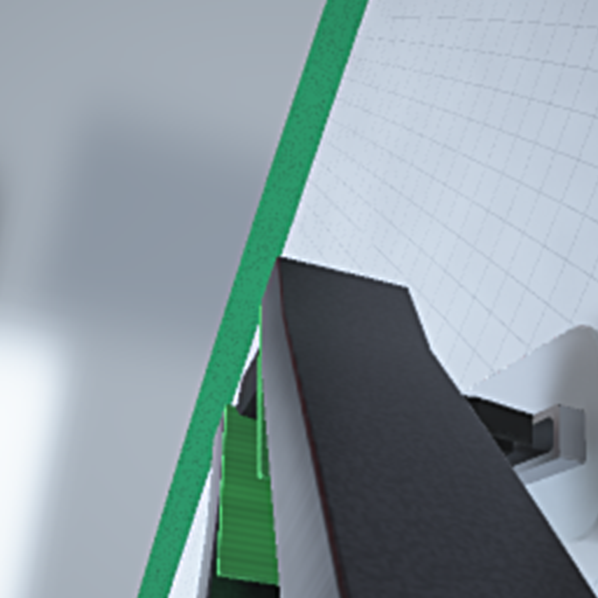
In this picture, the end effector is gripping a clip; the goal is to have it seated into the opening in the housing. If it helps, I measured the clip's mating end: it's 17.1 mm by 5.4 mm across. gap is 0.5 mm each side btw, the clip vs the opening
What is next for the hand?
Swing the clip's rear end 3 degrees toward the bottom of the picture and 7 degrees nearer to the camera, pivoting on its tip. Twist it 3 degrees clockwise, as seen from its rear end. Then slide it straight in.
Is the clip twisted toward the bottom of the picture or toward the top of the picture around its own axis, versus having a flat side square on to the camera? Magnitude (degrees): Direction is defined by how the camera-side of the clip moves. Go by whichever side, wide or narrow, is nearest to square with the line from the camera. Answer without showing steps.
up, 26 degrees
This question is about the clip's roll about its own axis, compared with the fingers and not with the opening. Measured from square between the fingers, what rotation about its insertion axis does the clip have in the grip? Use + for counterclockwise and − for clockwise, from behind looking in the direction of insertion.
-24°
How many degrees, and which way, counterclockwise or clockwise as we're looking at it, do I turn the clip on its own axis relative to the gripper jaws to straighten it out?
24 degrees counterclockwise
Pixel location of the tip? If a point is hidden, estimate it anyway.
[510, 442]
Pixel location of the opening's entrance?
[522, 445]
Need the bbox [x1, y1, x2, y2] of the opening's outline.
[494, 417, 553, 471]
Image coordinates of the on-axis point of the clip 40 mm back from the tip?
[299, 385]
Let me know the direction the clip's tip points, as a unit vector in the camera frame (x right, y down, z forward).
[0.95, 0.26, 0.15]
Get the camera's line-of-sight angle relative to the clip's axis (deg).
63 degrees
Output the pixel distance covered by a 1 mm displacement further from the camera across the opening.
3.1
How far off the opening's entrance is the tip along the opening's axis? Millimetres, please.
3 mm
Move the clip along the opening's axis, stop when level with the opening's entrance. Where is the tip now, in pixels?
[523, 445]
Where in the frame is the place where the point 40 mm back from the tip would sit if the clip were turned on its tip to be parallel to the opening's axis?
[304, 397]
